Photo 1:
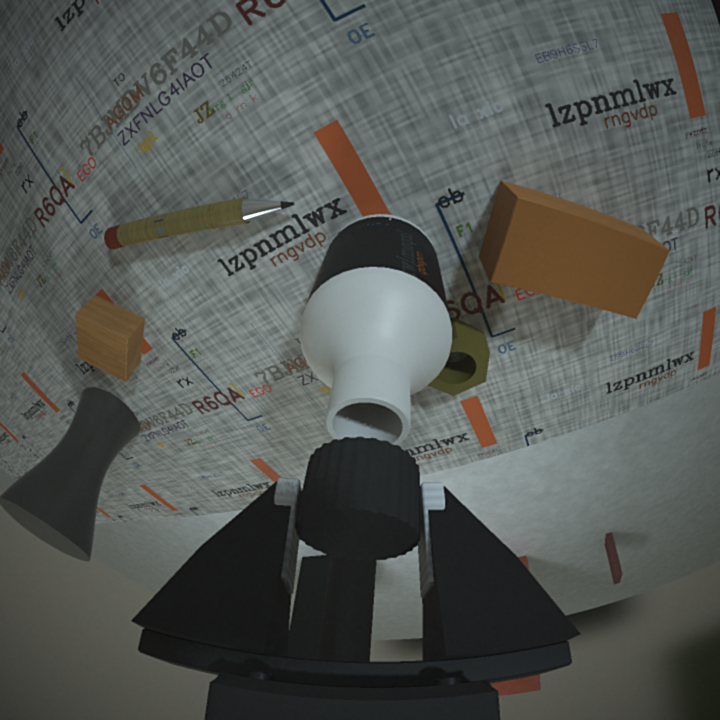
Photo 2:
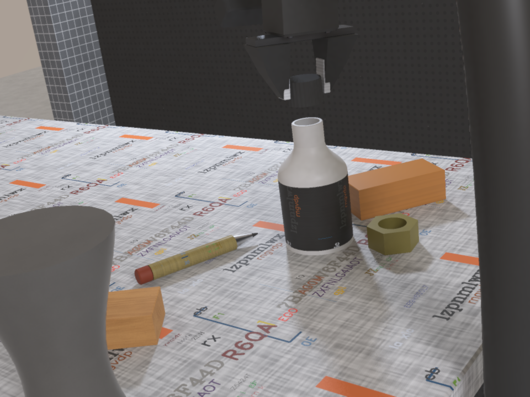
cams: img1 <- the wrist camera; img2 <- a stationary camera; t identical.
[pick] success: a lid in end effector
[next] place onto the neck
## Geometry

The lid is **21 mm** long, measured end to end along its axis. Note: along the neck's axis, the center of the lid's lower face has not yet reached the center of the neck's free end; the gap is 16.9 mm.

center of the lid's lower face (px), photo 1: (363, 471)
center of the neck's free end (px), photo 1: (367, 427)
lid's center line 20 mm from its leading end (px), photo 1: (356, 535)
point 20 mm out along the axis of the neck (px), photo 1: (362, 481)
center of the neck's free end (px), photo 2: (306, 121)
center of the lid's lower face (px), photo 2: (305, 102)
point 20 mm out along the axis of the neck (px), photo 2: (304, 98)
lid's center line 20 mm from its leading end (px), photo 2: (302, 79)
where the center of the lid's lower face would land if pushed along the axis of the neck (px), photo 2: (307, 121)
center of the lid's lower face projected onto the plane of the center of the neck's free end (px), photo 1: (367, 427)
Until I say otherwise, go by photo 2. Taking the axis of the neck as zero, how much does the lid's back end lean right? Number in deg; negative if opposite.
0
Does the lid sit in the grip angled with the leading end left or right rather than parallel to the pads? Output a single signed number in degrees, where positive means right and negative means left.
4
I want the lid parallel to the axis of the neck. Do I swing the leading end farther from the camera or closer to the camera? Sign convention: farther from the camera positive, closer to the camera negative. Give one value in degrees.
0
